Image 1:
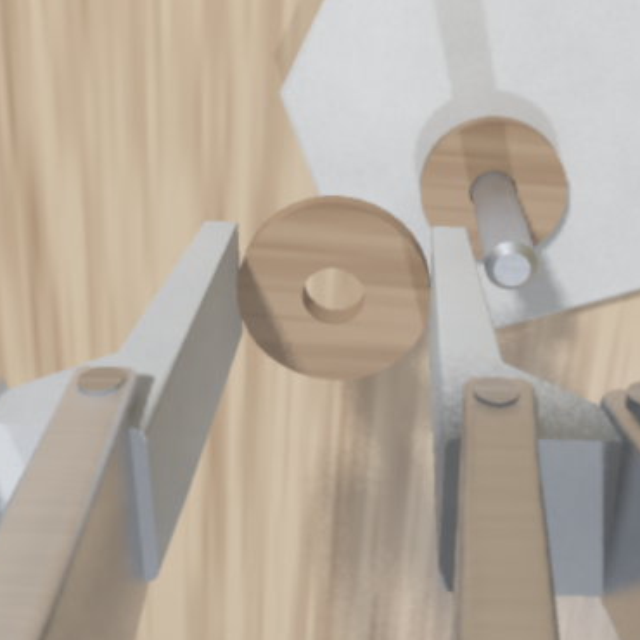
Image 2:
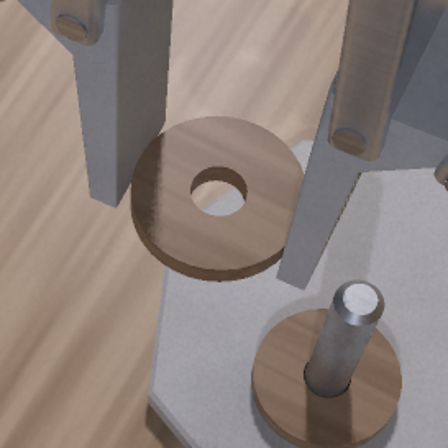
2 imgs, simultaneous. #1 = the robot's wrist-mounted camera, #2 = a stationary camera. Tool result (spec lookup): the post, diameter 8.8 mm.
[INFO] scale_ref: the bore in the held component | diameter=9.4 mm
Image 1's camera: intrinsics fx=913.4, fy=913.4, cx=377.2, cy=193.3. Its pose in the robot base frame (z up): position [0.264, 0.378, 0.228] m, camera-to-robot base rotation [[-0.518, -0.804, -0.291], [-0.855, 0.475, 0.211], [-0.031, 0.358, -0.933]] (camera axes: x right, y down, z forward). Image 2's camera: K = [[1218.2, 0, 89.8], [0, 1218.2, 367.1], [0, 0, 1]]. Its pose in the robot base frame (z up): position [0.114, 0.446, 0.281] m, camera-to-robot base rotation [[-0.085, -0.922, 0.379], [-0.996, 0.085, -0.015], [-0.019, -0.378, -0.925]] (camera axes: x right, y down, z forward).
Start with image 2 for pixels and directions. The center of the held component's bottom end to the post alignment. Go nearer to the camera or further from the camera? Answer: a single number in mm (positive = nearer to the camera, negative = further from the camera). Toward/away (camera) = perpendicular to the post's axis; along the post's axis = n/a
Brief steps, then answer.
Image 2: leading end at x=216, y=205, post at x=360, y=299
Image 1: leading end at x=335, y=282, post at x=512, y=269
Let g be the gap along the axis, d the offset away from image 2's camera, and s the offset to the right in image 2
s ≈ -27.6 mm
In image 2 it looks 5.6 mm out along the axis: 0.46 g + 0.88 d + 0.12 s = 5.6
In image 1 it looks -4.1 mm out along the axis: 0.45 g - 0.89 d + 0.1 s = -4.1
Solving: g = 8.4 mm, d = 5.7 mm
Answer: 5.7
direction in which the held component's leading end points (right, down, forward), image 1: [0.03, -0.36, 0.93]
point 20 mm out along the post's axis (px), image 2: x=384, y=243
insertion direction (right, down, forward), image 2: [0.02, 0.38, 0.93]
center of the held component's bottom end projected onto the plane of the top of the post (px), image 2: x=213, y=229
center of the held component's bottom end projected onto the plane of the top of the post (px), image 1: x=339, y=259
